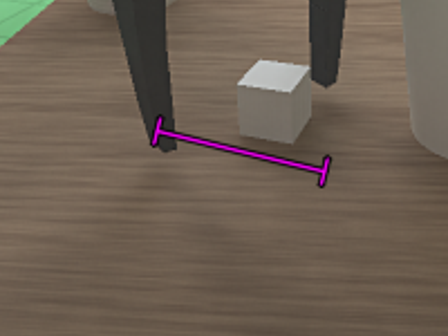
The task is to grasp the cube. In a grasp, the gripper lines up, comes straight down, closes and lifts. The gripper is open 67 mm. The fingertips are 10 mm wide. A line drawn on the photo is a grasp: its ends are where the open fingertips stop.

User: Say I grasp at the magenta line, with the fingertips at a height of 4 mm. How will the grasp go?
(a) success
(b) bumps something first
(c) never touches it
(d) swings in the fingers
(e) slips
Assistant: c
